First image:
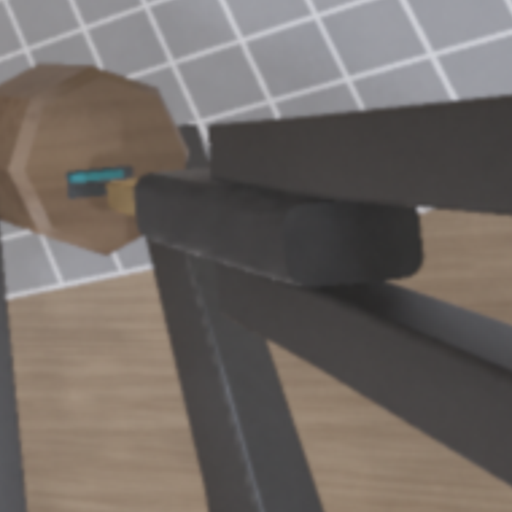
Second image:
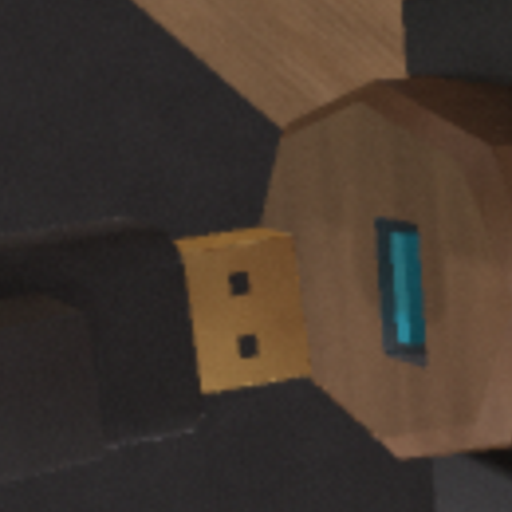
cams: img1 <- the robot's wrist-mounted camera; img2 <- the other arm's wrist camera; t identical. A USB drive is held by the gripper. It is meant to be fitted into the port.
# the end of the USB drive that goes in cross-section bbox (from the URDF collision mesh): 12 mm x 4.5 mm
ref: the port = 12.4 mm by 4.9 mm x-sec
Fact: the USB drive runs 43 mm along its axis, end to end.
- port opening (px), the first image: (100, 182)
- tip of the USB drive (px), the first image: (143, 192)
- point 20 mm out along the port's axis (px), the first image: (180, 201)
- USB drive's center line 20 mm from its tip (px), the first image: (223, 211)
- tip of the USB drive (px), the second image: (286, 299)
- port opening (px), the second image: (400, 290)
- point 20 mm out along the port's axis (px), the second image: (194, 306)
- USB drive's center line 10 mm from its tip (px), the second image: (180, 317)
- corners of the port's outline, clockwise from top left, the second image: (374, 215), (417, 223), (427, 369), (383, 355)
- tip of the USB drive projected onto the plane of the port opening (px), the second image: (400, 290)
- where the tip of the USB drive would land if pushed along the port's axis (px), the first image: (100, 182)

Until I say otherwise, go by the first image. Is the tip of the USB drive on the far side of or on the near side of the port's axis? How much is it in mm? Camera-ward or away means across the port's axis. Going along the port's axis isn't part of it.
0.0 mm

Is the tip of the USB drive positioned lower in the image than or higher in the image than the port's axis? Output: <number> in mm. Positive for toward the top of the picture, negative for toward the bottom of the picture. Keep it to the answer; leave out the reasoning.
0.0

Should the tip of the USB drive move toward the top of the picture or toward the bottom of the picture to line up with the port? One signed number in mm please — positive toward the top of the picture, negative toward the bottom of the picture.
0.0

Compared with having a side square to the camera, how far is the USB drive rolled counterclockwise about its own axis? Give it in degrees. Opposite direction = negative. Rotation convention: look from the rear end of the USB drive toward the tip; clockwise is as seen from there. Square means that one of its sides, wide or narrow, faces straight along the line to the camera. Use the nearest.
18

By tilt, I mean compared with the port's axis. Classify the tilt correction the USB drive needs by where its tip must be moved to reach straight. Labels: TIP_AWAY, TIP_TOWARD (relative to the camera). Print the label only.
TIP_TOWARD
